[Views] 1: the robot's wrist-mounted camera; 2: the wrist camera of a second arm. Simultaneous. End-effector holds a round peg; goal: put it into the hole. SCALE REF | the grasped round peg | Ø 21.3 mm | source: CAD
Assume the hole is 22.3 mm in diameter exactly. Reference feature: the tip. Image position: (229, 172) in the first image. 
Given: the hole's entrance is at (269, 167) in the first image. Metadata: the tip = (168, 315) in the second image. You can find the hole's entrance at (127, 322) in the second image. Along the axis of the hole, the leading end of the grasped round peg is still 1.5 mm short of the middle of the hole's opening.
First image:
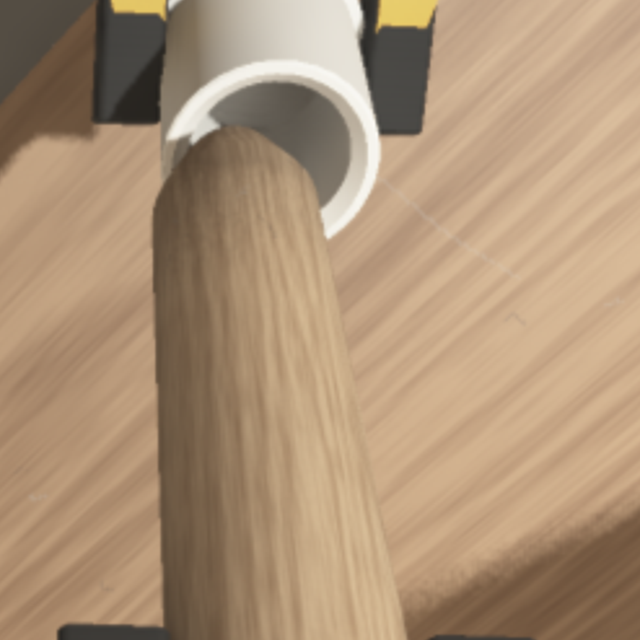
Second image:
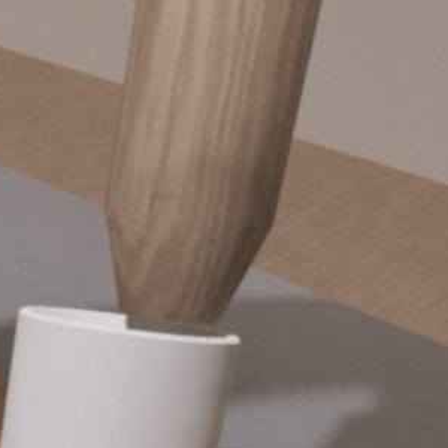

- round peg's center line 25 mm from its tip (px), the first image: (240, 271)
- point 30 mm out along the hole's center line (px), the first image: (283, 295)
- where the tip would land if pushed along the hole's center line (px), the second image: (166, 326)
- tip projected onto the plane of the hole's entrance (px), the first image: (229, 166)

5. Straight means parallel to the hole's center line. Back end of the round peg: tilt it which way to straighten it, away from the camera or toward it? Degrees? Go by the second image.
Away from the camera, 2.2°

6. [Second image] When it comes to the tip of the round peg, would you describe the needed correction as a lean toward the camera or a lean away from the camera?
Toward

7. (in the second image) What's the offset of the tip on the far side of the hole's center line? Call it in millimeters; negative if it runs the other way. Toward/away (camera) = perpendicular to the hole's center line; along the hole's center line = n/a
1.7

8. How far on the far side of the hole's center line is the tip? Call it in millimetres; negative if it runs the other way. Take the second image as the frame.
1.7

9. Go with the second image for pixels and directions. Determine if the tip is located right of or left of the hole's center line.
right

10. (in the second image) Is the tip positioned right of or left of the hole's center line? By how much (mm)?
5.1 mm right
